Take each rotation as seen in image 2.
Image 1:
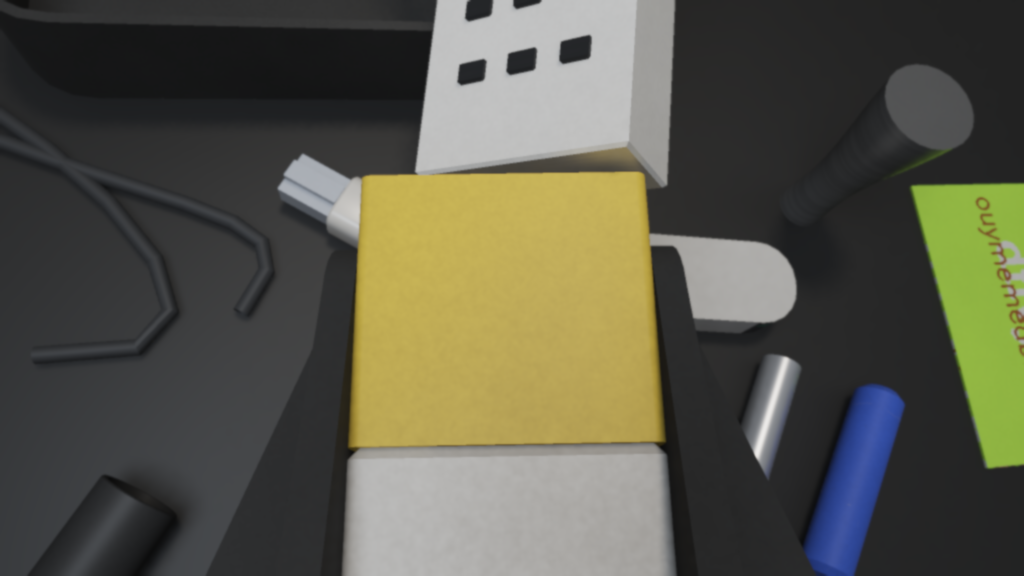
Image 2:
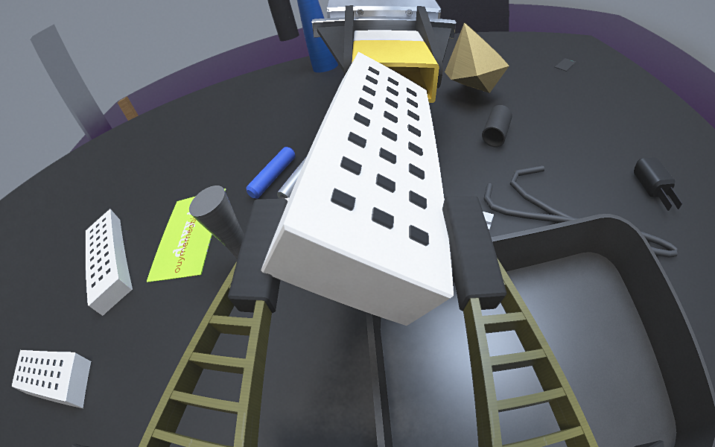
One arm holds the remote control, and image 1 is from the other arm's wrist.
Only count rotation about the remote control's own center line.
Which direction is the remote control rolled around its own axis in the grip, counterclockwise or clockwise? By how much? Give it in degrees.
30° clockwise
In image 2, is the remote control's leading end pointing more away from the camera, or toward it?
away
